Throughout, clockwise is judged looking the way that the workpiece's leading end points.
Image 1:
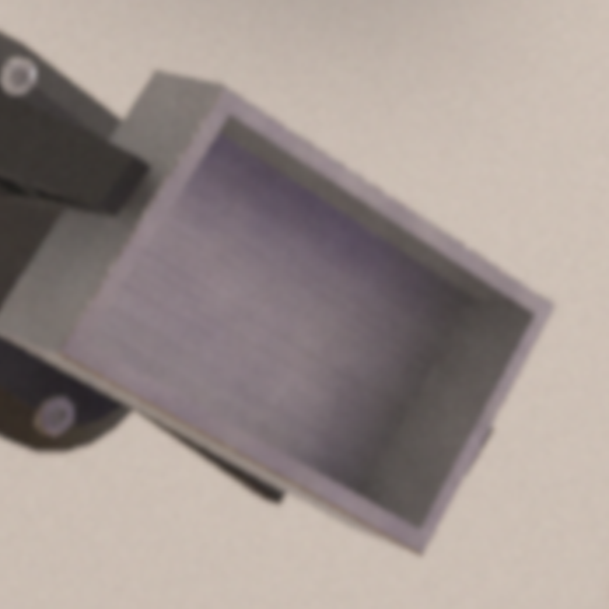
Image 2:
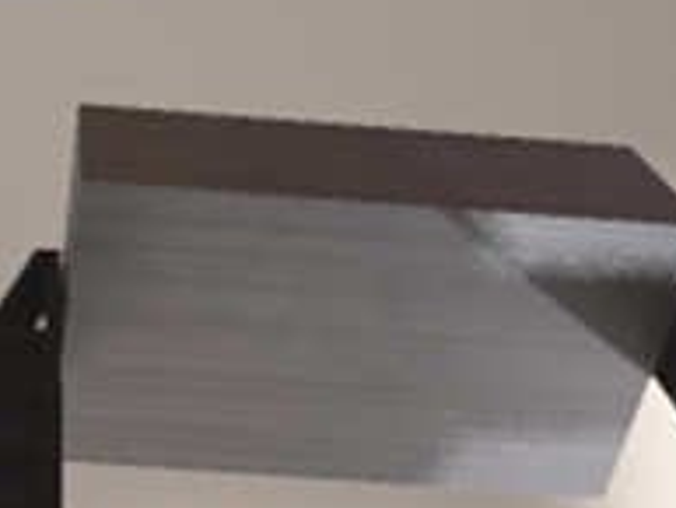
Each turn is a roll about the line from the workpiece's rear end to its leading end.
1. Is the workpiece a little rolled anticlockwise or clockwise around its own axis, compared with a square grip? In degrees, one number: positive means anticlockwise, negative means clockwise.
-5
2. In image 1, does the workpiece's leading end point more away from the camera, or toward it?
Toward
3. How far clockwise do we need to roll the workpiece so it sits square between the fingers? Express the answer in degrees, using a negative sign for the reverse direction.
-5
